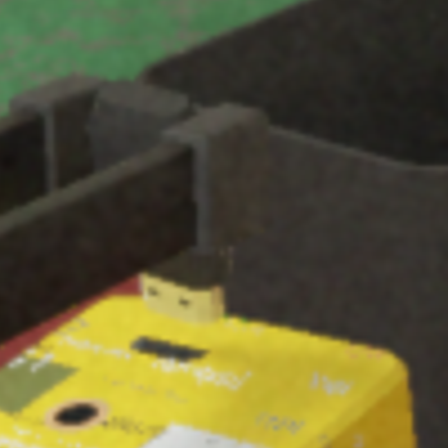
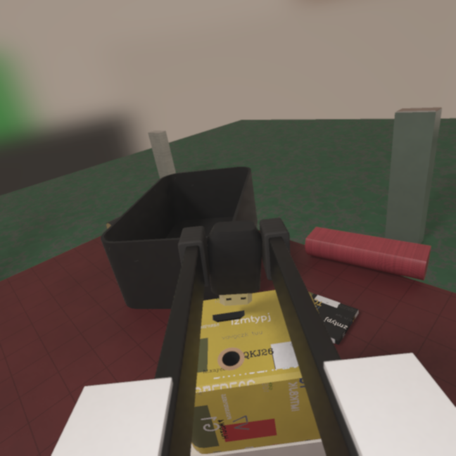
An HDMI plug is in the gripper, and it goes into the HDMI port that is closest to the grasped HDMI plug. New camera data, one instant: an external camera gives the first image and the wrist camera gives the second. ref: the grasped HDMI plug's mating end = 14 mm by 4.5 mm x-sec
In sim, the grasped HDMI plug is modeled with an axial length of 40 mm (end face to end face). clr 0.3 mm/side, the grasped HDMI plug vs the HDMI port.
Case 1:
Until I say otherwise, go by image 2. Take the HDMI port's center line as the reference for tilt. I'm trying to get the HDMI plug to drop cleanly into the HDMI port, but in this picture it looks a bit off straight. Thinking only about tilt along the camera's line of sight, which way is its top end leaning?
Toward the camera

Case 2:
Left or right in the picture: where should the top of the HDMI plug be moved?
Left

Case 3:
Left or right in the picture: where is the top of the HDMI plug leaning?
Right
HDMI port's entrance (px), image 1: [166, 350]
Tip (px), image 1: [180, 310]
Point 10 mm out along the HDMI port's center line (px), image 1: [157, 294]
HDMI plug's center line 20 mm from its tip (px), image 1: [162, 208]
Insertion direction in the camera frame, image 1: [0.13, 0.91, 0.38]
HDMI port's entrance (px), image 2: [228, 316]
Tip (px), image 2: [235, 301]
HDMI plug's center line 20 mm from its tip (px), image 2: [235, 267]
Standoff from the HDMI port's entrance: 8.0 mm
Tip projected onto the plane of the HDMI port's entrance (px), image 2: [238, 315]
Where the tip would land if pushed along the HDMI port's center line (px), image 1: [187, 355]

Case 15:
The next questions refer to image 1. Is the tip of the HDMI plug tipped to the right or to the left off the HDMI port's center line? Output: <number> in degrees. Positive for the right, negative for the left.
+1
